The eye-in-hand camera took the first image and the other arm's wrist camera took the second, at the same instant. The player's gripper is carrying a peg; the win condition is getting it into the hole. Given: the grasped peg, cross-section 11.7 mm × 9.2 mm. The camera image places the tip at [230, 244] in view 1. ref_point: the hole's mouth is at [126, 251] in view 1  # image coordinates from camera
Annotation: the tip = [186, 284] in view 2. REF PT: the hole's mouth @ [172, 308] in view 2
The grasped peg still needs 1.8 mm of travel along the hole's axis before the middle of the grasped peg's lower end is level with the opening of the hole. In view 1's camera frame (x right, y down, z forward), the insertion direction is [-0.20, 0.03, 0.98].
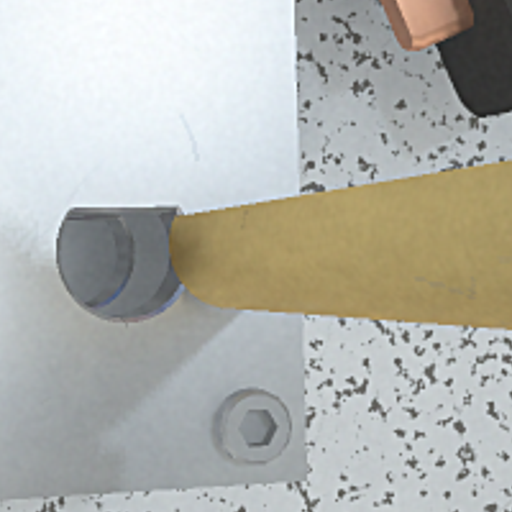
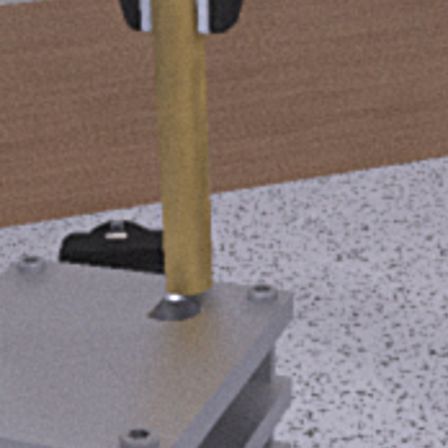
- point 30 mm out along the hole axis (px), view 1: [240, 247]
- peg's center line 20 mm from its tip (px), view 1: [318, 237]
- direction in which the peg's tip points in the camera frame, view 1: [-0.19, 0.04, 0.98]
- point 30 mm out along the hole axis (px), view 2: [167, 171]
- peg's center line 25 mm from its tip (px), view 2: [181, 172]
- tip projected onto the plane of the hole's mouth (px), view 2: [186, 292]
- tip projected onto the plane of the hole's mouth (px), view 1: [224, 244]

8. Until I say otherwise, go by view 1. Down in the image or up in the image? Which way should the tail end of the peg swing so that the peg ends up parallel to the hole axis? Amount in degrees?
1° down

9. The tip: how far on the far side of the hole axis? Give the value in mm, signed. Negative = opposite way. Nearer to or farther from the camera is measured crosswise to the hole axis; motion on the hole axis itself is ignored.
+9

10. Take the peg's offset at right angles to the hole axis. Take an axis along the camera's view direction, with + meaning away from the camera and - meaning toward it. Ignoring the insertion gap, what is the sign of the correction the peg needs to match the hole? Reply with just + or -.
-

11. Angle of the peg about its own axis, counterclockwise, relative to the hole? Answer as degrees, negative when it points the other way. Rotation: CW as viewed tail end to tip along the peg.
+8

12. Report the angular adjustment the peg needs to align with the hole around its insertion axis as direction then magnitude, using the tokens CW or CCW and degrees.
CW 8
